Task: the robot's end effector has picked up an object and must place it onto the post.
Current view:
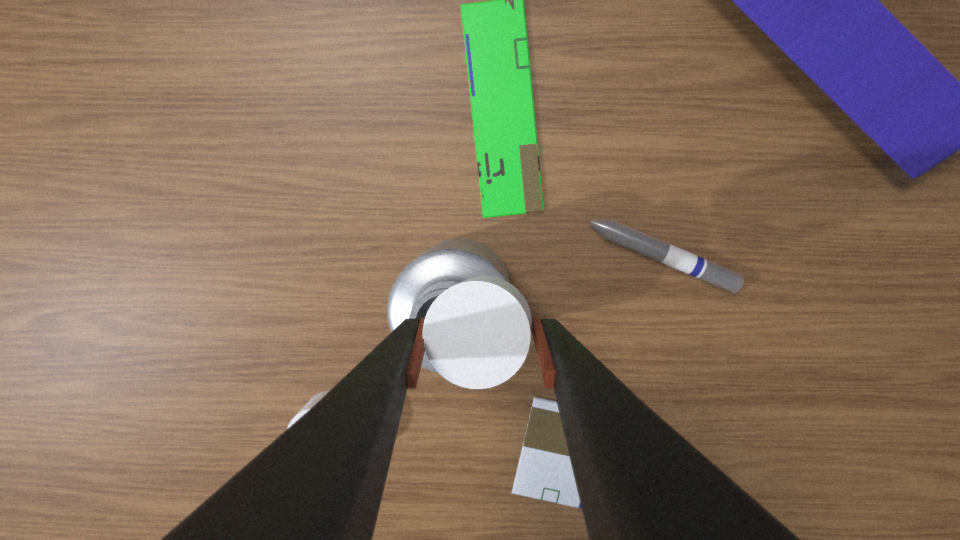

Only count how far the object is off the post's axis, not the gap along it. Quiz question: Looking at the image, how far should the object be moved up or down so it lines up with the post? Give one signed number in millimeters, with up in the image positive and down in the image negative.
-3 mm
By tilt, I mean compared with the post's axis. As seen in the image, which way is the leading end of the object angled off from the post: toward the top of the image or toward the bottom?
bottom
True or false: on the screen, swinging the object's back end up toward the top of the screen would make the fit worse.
True
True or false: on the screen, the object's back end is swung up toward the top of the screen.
True
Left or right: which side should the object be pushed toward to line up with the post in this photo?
left
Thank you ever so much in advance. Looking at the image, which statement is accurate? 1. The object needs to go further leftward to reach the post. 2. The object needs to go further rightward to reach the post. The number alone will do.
1
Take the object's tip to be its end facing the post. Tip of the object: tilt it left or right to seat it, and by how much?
Left by 4.6°
